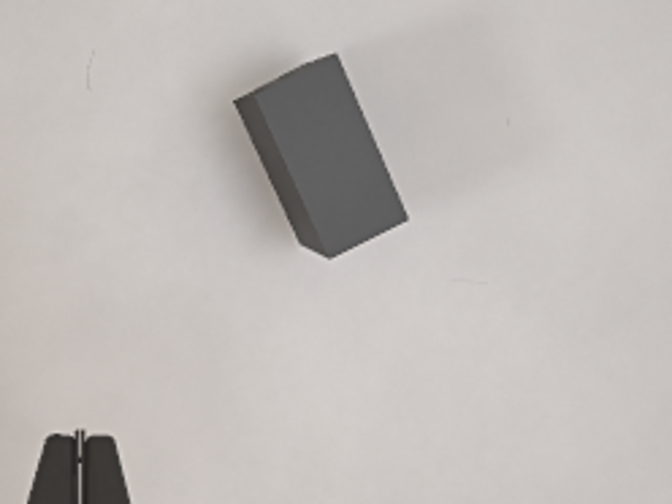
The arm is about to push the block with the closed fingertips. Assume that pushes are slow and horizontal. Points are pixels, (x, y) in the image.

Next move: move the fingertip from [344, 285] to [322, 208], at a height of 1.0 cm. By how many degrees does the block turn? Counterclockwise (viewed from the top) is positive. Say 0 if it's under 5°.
0
